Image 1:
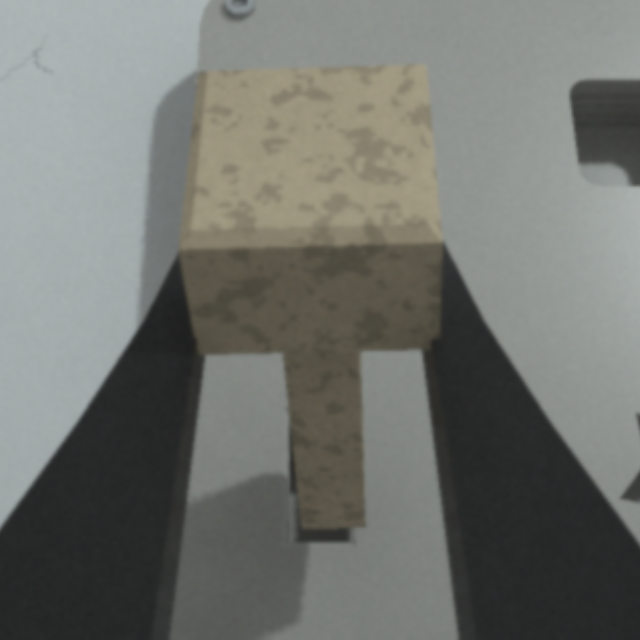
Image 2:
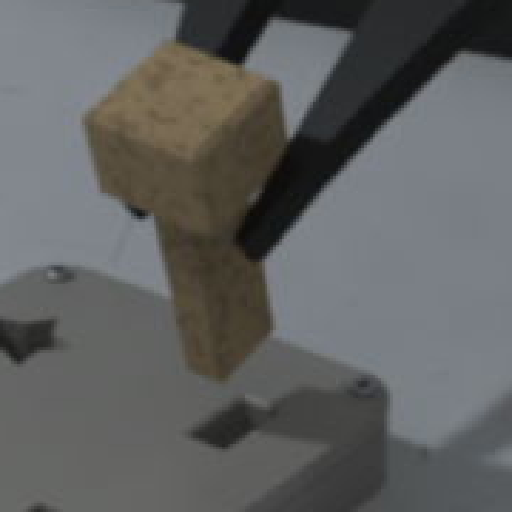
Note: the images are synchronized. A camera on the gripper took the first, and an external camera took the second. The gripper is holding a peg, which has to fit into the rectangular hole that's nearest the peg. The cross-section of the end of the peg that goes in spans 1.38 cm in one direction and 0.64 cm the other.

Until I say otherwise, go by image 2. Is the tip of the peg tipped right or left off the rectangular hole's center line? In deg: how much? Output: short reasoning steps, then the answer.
Tip at [231, 350]
30 mm back along its center line: [200, 198]
If it were straight, that would be at [228, 167]
The difference has a component of 27.8 px left
At about 7.04 px/mm, that's 27.8 / 7.04 = 3.9 mm
Its rear end leans asin(3.9 / 30) = 7° that way, so its tip points right
Answer: Right, 7°
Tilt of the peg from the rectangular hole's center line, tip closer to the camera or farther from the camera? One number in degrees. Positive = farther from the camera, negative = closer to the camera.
15
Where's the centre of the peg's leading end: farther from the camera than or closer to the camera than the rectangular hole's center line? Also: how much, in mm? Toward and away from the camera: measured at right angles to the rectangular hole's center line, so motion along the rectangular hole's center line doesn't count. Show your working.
Image 2: tip at [231, 350], rectangular hole at [233, 421]
Image 1: tip at [333, 466], rectangular hole at [318, 475]
Let g be the gap along the axis, d the offset away from image 2's camera, and s the offset to the right in image 2
s ≈ -0.1 mm
In image 2 it looks 10.8 mm out along the axis: 0.86 g + 0.52 d = 10.8
In image 1 it looks 0.8 mm out along the axis: 0.23 g - 0.76 d - 0.6 s = 0.8
Solving: g = 11.1 mm, d = 2.4 mm
Answer: Farther, 2.4 mm
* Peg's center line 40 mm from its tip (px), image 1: [315, 213]
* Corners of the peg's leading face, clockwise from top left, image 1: [303, 409], [362, 408], [366, 529], [301, 530]
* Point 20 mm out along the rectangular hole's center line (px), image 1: [319, 426]
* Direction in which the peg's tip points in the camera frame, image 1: [0.05, 0.74, 0.67]
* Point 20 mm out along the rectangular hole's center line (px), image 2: [231, 305]
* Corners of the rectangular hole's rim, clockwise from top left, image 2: [187, 433], [243, 395], [279, 409], [223, 447]
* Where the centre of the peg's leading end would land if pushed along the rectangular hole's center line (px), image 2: [232, 413]
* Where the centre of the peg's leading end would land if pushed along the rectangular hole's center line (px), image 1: [332, 491]
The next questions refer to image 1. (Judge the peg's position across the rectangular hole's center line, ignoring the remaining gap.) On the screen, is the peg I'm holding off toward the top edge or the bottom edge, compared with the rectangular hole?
bottom
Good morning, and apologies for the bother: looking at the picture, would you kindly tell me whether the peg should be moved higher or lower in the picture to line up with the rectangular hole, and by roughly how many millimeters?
Higher, by 1.8 mm
